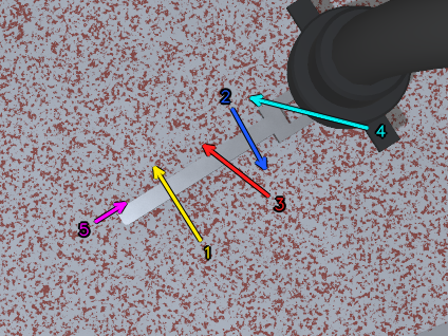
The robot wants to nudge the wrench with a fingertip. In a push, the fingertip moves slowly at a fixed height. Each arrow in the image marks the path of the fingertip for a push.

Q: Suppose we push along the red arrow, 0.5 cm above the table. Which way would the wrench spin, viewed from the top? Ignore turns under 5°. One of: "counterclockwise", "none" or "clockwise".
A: none
